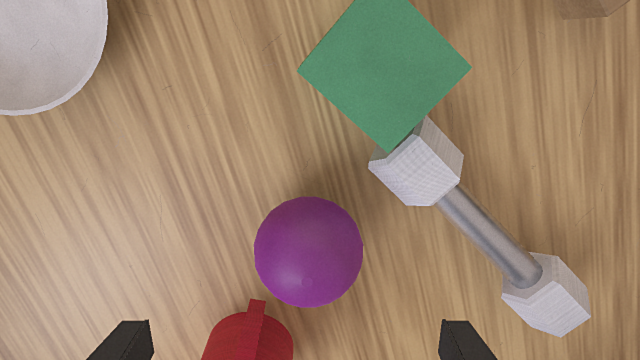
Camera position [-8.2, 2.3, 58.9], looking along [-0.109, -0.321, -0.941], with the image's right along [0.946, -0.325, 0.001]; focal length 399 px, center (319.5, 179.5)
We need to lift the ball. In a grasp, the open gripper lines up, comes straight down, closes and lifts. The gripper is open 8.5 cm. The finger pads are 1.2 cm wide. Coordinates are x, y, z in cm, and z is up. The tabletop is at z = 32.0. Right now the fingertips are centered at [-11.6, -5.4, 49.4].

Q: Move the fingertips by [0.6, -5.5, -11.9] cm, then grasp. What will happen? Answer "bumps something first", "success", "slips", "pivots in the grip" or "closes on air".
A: bumps something first
